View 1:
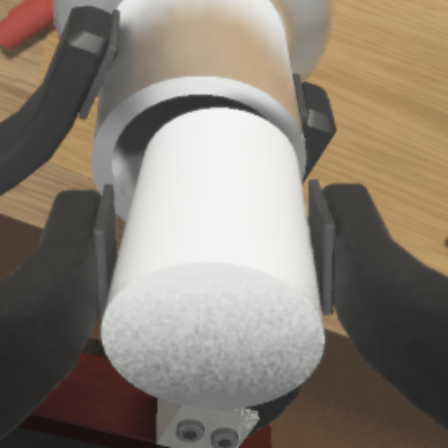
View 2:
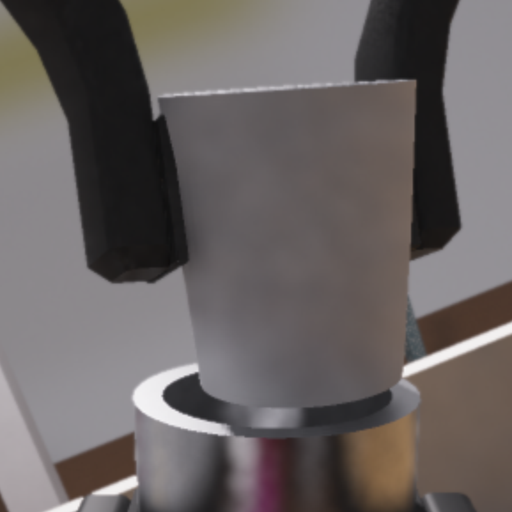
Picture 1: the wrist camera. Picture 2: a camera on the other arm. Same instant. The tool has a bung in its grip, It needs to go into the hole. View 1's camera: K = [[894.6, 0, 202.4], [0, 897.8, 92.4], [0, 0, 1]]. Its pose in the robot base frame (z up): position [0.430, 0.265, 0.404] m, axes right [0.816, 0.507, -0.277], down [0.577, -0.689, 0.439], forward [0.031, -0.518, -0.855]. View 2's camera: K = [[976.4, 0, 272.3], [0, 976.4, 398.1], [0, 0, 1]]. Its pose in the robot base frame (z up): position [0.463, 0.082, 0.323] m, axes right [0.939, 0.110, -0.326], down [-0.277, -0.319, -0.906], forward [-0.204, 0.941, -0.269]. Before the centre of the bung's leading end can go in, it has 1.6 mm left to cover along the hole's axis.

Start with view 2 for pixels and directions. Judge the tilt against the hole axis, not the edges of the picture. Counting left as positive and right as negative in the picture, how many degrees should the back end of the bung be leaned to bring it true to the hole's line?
-4°

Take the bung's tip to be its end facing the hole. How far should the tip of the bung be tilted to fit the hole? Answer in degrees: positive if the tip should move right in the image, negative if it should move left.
-4°

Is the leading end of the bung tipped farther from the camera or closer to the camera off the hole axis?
Farther

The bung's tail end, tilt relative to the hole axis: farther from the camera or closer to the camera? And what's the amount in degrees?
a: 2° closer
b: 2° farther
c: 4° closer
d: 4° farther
a

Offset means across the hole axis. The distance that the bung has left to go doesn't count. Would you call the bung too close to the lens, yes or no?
No

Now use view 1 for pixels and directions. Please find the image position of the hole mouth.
(199, 165)

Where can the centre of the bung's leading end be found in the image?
(220, 171)

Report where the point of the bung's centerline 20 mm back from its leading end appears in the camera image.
(215, 270)

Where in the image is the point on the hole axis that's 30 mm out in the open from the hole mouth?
(203, 321)

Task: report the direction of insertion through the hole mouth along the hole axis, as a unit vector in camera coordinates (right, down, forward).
[-0.02, -0.58, 0.82]

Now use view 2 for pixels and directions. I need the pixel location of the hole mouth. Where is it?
(277, 392)

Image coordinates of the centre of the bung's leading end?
(301, 374)

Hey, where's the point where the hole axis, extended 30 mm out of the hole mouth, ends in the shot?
(277, 118)

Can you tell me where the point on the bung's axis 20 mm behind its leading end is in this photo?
(292, 199)

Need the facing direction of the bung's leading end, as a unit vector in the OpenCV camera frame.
[0.06, 0.95, 0.32]

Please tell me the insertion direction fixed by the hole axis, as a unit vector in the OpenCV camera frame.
[0.00, 0.96, 0.29]

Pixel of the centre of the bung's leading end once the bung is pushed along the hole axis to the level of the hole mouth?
(301, 388)

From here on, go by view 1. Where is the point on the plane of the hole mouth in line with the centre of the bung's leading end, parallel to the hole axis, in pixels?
(220, 164)

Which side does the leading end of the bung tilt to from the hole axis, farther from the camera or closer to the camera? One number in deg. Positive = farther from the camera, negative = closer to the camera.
0
